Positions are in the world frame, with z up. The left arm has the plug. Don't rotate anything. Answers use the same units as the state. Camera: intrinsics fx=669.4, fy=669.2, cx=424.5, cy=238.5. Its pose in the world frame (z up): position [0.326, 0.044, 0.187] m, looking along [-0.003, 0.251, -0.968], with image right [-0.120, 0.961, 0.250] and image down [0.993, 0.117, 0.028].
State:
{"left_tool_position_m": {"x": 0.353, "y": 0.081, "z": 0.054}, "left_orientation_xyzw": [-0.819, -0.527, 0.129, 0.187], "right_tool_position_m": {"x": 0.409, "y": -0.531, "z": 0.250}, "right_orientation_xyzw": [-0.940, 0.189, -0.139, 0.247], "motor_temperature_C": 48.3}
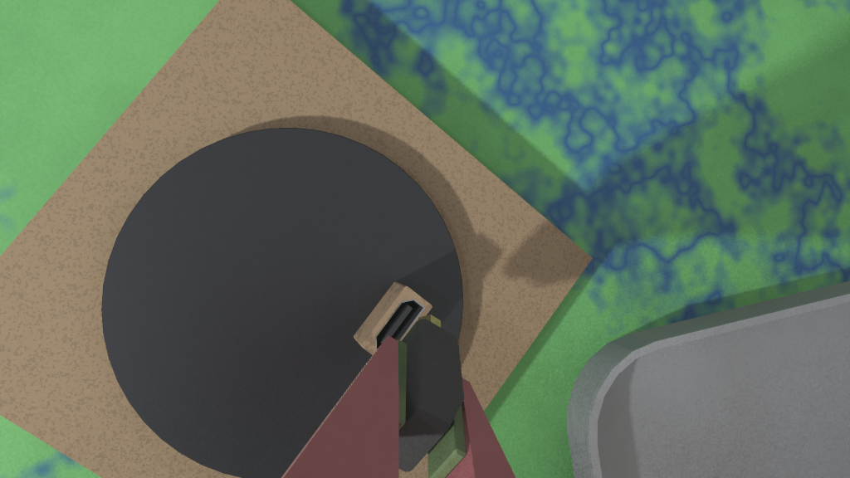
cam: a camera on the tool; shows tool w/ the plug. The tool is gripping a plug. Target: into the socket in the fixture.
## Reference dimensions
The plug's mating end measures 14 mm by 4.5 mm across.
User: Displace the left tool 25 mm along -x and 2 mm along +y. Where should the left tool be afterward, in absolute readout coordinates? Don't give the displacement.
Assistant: {"x": 0.328, "y": 0.083, "z": 0.054}

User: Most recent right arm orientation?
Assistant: [-0.940, 0.189, -0.139, 0.247]

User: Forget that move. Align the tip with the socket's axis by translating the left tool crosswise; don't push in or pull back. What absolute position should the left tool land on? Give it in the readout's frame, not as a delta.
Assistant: {"x": 0.352, "y": 0.079, "z": 0.054}
